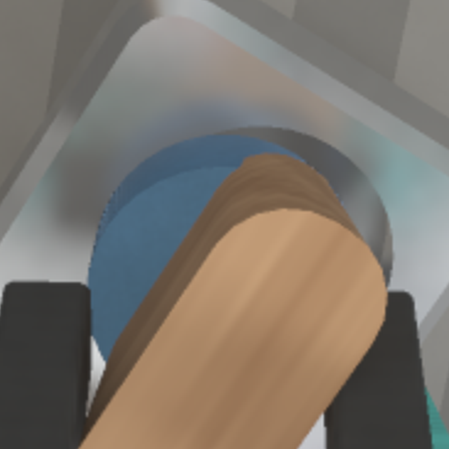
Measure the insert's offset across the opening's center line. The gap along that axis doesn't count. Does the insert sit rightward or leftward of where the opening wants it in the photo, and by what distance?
Leftward, 3.3 mm
